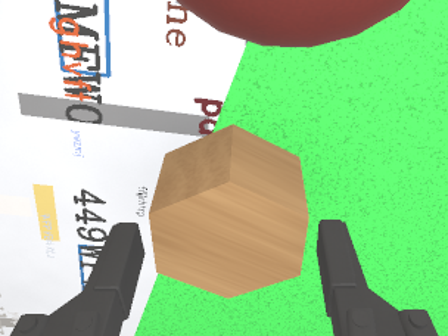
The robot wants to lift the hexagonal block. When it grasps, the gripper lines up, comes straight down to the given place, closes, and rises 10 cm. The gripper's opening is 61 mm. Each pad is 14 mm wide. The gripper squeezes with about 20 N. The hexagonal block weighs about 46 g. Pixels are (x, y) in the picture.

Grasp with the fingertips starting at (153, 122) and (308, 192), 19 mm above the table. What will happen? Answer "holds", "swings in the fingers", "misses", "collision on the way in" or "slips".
collision on the way in
